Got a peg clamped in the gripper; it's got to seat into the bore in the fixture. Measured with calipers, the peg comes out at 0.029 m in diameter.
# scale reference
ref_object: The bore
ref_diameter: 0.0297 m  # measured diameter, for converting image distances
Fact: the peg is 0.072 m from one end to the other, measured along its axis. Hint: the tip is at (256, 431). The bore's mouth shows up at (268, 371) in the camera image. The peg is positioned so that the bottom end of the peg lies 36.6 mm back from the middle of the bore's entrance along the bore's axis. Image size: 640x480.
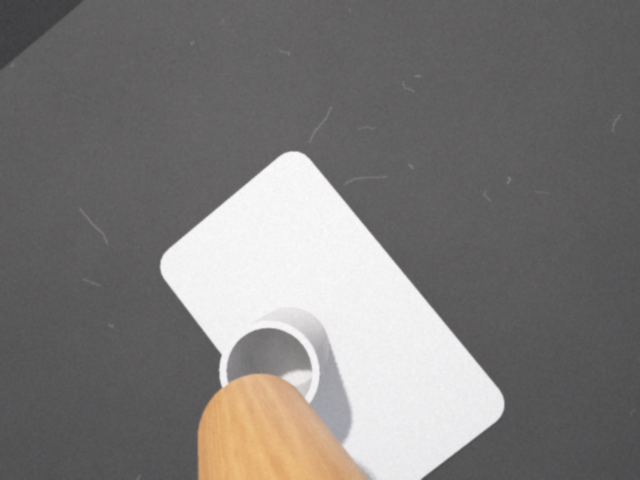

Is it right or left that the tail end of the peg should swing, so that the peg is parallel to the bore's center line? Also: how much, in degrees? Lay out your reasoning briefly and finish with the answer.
Tip at (256, 431)
20 mm back along its center line: (268, 465)
If it were straight, that would be at (233, 468)
The difference has a component of 33.6 px right
At about 4.64 px/mm, that's 33.6 / 4.64 = 7.2 mm
Its tail end leans asin(7.2 / 20) = 21° that way, so its tip points left
So: 21 degrees left
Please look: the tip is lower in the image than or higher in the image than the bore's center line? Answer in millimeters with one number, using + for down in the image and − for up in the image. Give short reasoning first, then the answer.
Tip at (256, 431), bore at (268, 371)
Gap along the axis ≈ 36.6 mm
Pushed straight in, it lands at (282, 388)
Its miss has a component of 16.8 px down in the image
Scale that way ≈ 3.0 px/mm
Offset = 16.8 / 3.0 = 5.6 mm
So: 5.6
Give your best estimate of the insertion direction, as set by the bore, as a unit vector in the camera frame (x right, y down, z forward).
[0.10, 0.04, 0.99]
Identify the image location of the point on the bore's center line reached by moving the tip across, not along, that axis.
(238, 408)
